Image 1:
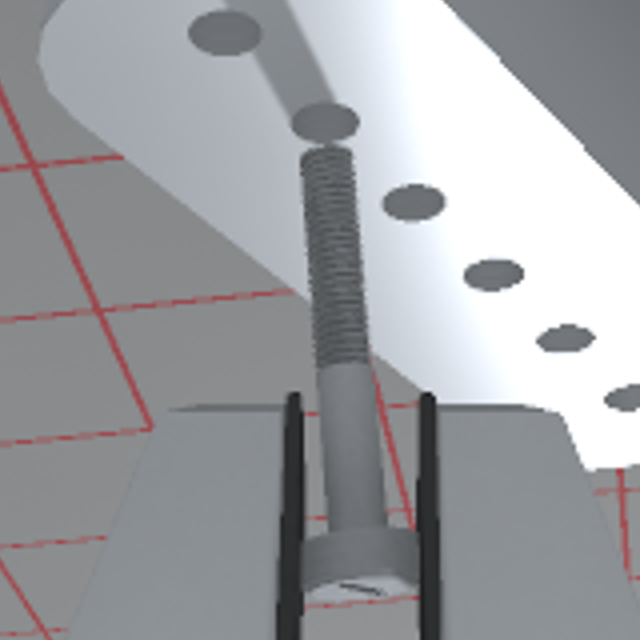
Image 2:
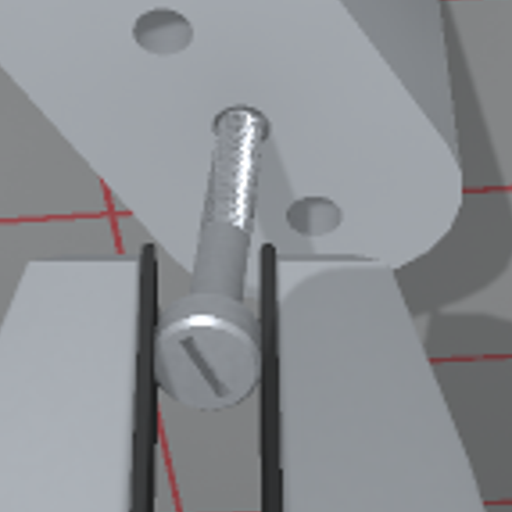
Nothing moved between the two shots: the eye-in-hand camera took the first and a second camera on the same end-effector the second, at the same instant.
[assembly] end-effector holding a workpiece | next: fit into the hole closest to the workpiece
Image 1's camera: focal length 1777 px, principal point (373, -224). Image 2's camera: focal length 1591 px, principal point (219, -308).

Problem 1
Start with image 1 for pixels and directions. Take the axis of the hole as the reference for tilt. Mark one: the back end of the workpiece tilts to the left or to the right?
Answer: right

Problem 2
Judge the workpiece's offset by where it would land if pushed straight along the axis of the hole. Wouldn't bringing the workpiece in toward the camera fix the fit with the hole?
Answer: Yes

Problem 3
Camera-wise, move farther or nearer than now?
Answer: Nearer

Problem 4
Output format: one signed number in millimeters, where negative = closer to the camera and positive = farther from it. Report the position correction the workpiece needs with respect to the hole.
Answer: -1.5

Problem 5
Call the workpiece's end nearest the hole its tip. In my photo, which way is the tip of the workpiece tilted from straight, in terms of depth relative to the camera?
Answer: Toward the camera

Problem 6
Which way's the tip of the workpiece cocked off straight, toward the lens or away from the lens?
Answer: Toward

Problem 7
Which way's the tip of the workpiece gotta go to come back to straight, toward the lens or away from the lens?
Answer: Away
